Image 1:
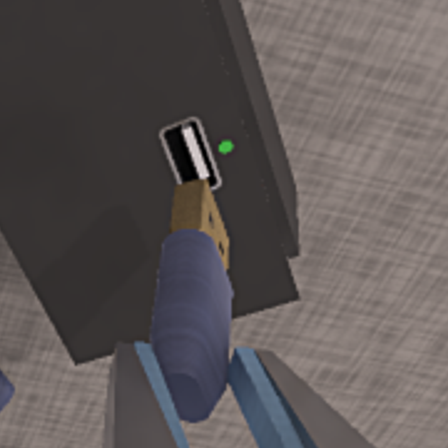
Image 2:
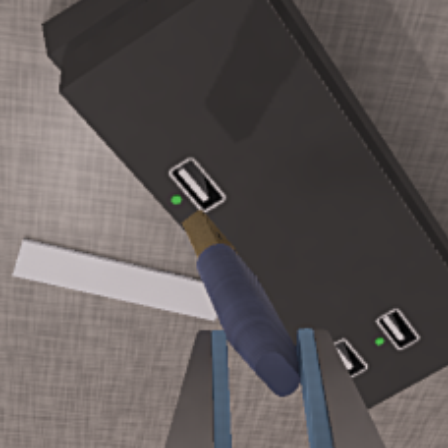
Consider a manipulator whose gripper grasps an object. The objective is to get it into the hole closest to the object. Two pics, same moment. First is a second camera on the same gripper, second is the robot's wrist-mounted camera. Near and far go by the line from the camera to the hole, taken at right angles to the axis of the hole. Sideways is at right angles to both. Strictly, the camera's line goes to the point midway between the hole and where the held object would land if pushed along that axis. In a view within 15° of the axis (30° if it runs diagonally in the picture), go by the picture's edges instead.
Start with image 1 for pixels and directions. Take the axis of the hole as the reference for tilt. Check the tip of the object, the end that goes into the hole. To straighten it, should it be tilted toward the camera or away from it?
Away from it
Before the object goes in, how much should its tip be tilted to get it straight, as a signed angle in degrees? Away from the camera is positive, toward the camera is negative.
+2.3°
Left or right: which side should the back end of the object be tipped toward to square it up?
Right
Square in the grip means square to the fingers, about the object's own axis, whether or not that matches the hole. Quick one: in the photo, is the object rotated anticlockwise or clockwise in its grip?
It's rotated anticlockwise in its grip.
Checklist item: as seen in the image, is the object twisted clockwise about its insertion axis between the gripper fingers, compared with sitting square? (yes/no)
No
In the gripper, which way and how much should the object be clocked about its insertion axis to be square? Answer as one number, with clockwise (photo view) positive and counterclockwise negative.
33.4°
